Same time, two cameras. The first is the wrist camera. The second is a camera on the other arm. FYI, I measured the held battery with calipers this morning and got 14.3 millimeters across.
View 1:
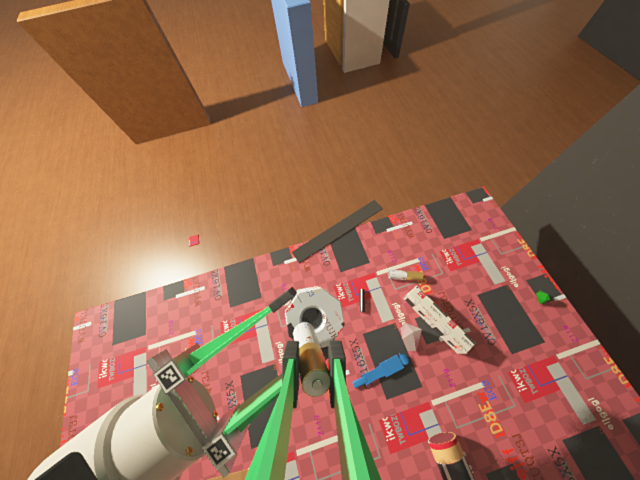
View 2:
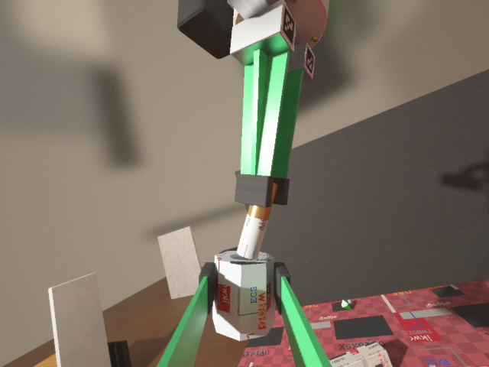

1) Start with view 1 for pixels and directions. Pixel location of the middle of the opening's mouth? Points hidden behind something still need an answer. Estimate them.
[312, 319]

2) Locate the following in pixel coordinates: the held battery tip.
[304, 332]

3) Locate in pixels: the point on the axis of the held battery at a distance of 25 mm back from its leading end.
[309, 353]

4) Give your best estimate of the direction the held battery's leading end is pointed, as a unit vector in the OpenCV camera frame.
[-0.18, -0.11, 0.98]

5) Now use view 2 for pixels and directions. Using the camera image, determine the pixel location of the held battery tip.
[247, 255]

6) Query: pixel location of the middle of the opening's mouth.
[243, 256]

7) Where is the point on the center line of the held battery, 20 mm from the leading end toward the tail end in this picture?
[255, 225]

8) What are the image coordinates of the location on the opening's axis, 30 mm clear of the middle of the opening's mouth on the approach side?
[243, 213]

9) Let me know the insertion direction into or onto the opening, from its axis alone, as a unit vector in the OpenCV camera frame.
[-0.01, 0.99, -0.15]

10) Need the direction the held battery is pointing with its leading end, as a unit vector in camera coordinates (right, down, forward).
[-0.27, 0.96, -0.04]

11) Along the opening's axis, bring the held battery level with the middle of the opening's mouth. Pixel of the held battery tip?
[247, 260]

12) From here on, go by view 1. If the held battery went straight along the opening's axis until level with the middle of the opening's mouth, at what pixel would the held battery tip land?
[304, 331]

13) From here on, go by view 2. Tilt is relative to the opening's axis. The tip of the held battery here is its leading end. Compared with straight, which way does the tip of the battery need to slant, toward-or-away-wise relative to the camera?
Toward the camera

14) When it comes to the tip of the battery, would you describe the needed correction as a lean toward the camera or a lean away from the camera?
Toward

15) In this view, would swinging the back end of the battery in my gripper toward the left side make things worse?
No

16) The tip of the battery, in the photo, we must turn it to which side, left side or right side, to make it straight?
right

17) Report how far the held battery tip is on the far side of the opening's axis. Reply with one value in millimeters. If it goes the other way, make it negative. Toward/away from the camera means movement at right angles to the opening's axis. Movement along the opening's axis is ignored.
-9.5

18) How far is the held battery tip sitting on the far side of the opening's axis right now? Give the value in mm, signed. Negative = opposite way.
-9.5
